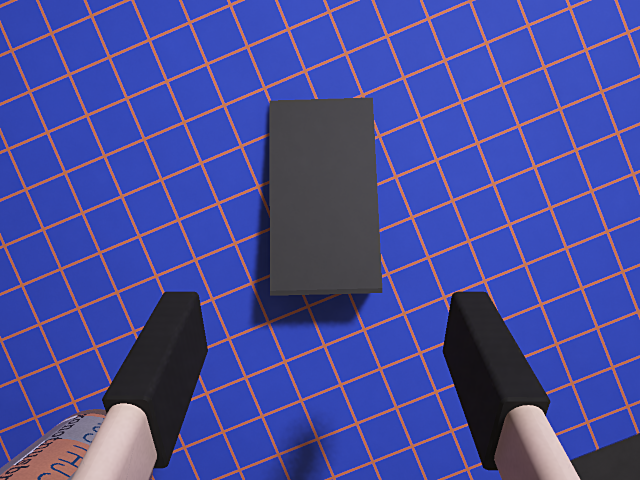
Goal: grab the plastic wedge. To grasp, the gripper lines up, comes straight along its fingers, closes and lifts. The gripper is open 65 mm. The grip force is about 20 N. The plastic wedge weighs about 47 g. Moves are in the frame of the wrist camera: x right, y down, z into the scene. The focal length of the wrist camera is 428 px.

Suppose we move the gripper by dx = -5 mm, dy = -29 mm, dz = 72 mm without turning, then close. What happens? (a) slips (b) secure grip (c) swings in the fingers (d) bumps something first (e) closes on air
b
